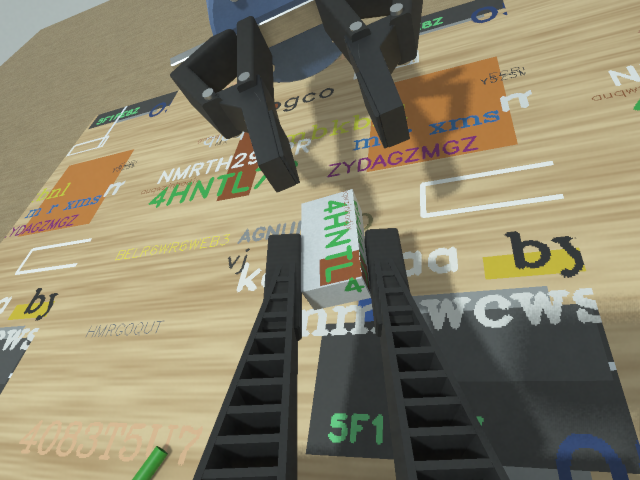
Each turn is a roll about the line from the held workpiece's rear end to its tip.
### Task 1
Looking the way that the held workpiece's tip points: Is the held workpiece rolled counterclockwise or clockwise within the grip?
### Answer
Counterclockwise
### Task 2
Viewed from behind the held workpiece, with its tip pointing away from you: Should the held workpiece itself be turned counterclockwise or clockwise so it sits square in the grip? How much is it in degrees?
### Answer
Clockwise, 17°
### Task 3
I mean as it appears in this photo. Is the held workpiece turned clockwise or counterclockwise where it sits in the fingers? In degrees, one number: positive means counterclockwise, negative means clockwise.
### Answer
17
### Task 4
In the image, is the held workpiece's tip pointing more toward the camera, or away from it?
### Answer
Away
